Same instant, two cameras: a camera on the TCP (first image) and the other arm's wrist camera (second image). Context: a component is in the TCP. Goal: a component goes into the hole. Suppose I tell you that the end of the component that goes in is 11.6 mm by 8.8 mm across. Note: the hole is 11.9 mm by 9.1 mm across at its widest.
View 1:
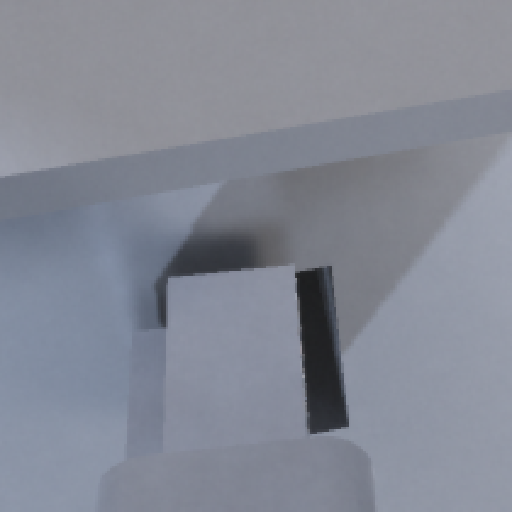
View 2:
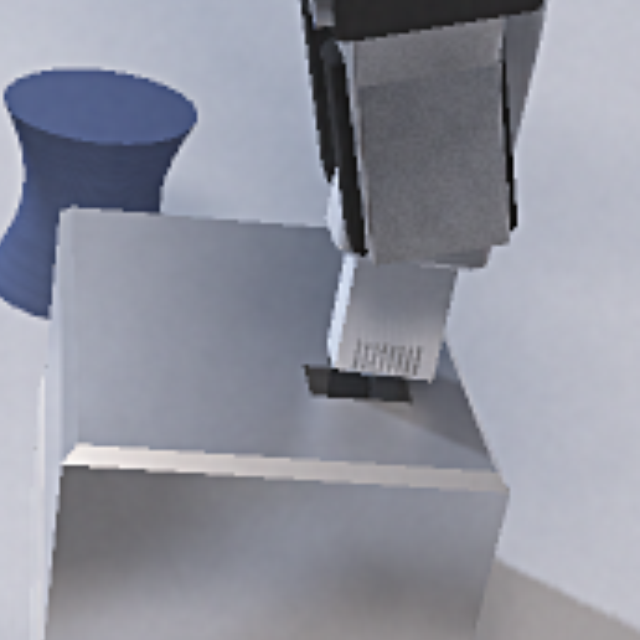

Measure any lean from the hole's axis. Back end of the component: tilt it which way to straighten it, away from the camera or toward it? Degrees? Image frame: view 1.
Away from the camera, 1.8°

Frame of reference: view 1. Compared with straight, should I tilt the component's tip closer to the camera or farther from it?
Closer to the camera.

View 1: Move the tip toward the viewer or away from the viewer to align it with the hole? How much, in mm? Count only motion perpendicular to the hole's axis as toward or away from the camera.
3 mm away

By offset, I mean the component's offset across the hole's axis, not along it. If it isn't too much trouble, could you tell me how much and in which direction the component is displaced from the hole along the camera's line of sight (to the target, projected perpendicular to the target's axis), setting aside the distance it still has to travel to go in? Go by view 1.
3 mm toward the camera

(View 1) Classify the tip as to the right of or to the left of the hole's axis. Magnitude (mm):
2 mm left

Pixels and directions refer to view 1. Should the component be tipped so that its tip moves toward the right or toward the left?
Its tip should move toward the left.

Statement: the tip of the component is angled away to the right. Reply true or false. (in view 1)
true

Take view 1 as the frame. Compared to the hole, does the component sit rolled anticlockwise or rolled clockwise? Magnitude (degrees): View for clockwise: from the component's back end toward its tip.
1.8° clockwise
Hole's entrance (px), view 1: (278, 359)
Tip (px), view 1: (240, 353)
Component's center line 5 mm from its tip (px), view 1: (241, 421)
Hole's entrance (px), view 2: (357, 384)
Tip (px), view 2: (379, 363)
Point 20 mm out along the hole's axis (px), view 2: (388, 228)
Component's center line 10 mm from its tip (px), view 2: (395, 285)
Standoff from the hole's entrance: 2 mm
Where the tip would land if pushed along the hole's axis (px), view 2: (376, 376)
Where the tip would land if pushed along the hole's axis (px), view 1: (236, 332)
